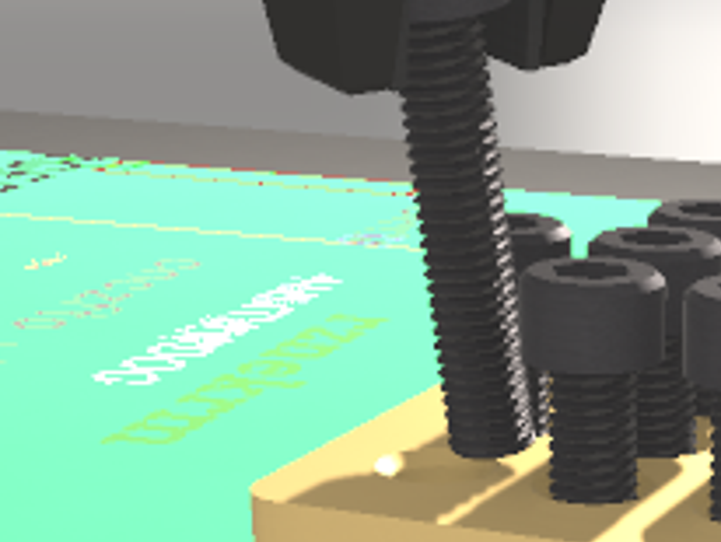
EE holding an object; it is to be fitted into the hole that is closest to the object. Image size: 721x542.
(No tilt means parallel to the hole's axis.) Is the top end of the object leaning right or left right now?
Left
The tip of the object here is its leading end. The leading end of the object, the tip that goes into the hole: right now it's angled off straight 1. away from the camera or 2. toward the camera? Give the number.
1
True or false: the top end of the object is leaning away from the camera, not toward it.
False
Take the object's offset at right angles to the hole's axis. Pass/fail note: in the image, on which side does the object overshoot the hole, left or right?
Right
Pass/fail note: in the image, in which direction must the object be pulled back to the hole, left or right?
Left
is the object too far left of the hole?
no
